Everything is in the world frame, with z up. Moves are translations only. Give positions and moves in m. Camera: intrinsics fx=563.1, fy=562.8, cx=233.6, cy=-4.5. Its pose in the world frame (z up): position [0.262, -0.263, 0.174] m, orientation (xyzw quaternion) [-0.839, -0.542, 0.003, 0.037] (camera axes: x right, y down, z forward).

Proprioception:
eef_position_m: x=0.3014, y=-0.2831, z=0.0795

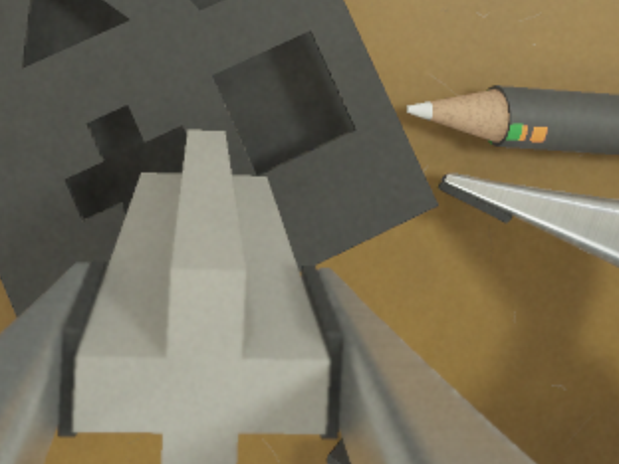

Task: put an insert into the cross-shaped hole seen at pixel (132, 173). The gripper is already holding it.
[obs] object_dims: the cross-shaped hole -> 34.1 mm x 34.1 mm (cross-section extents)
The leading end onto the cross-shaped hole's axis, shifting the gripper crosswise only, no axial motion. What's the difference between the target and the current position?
x=-0.0104, y=-0.0161, z=0.0000
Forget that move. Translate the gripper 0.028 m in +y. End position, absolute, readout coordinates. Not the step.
x=0.3014, y=-0.2551, z=0.0795
